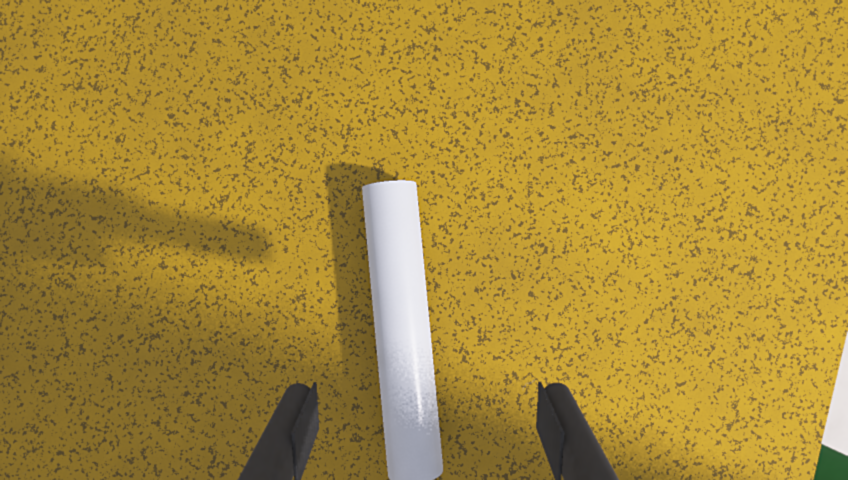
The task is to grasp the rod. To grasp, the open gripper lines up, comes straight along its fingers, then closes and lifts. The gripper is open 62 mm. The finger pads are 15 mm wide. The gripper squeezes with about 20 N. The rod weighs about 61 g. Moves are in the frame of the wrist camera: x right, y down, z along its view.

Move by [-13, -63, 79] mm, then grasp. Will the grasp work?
No.
